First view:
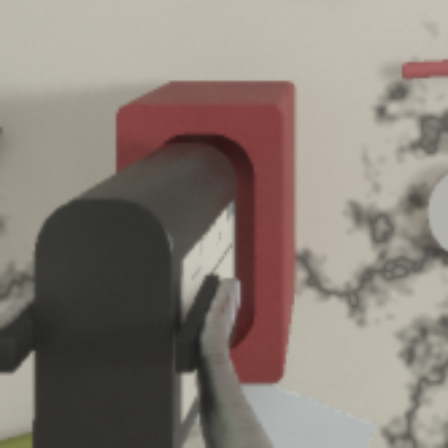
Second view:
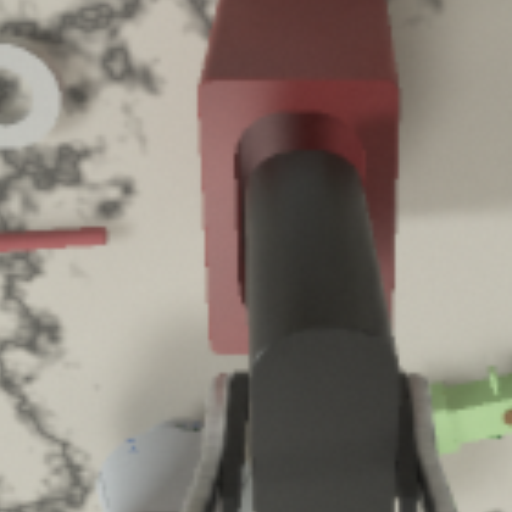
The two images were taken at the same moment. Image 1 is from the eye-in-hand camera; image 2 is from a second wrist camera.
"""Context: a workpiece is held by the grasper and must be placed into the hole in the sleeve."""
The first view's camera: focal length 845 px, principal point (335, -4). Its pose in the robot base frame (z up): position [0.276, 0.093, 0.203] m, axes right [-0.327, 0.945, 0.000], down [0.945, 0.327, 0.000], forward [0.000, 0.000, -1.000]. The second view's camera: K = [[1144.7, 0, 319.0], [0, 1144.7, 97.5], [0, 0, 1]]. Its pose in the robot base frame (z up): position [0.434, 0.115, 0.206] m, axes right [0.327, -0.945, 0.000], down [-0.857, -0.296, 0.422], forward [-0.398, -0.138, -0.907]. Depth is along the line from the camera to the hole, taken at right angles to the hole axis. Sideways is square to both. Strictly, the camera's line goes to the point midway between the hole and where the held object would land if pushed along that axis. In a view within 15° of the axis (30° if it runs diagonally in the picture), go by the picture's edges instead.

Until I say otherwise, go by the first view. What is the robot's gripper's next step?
Tilt the workpiece's tail end 4° to the right, pivoting on its leading end. Move the workpiece 1.3 mm to the right. Then guide it straight in.
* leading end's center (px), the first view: (187, 253)
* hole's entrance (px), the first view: (199, 244)
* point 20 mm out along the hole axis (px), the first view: (182, 277)
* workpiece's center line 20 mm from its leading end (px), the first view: (158, 287)
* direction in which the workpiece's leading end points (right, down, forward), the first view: [0.07, 0.01, 1.00]
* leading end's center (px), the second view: (304, 258)
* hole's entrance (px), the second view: (299, 225)
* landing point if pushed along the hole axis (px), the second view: (305, 230)
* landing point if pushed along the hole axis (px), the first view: (195, 239)
